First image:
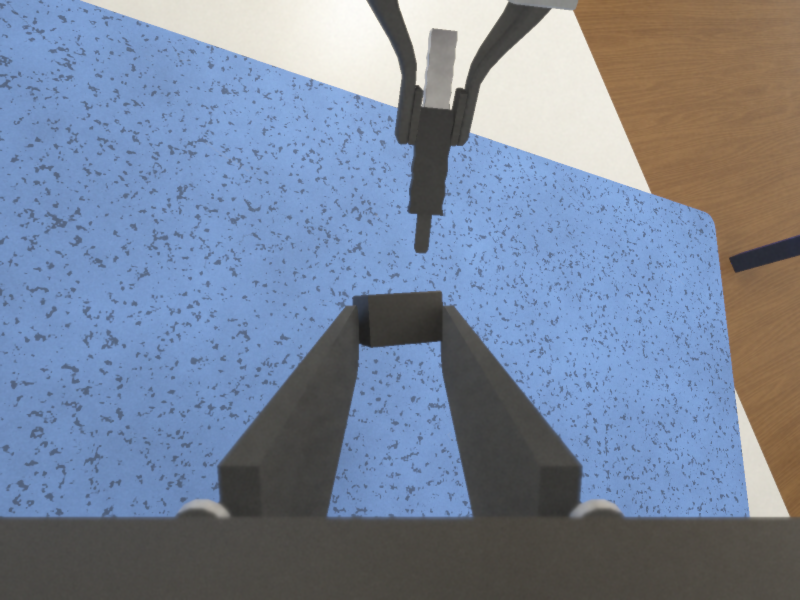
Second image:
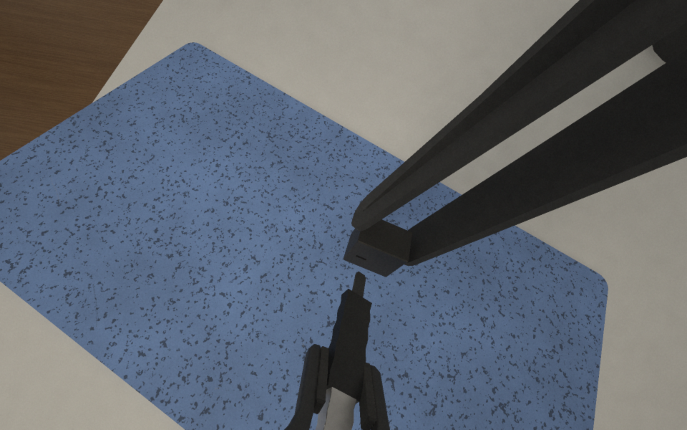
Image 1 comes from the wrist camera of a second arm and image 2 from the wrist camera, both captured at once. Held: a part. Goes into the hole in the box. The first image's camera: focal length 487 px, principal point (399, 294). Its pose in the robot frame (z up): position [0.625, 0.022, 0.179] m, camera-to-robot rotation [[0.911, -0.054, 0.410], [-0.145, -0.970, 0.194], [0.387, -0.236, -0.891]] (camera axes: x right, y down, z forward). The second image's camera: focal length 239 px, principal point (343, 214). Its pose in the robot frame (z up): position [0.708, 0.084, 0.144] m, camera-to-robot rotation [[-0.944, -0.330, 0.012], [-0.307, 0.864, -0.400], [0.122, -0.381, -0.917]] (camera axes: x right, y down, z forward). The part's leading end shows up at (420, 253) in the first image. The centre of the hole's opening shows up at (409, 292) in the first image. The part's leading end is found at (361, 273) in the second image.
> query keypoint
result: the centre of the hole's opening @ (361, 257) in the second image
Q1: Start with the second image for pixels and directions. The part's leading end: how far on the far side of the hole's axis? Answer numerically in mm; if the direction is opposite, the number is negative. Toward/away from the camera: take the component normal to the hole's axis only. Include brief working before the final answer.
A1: The second image: tip at (361, 273), hole at (361, 257)
The first image: tip at (420, 253), hole at (409, 292)
Let g be the gap along the axis, d the offset away from the second image's camera, and s the offset to the right in the second image
s ≈ 1.7 mm
In the second image it looks 6.1 mm out along the axis: 0.89 g + 0.46 d = 6.1
In the first image it looks 4.2 mm across the axis (right is positive): -0.55 d - 0.84 s = 4.2
Solving: g = 12.1 mm, d = -10.2 mm
Answer: -10.2

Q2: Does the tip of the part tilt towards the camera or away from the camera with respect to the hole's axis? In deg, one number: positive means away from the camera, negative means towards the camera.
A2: 20

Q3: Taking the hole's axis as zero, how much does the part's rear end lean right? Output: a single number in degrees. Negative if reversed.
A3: 3
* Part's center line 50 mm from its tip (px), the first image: (438, 81)
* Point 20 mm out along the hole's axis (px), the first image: (406, 233)
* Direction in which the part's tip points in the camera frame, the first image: [-0.09, 0.94, 0.32]
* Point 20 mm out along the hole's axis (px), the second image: (350, 299)
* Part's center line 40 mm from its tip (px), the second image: (341, 382)
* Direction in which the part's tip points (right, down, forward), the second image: [0.19, -0.52, 0.83]
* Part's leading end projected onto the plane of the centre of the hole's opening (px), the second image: (367, 248)
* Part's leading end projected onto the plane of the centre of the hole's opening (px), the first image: (422, 291)
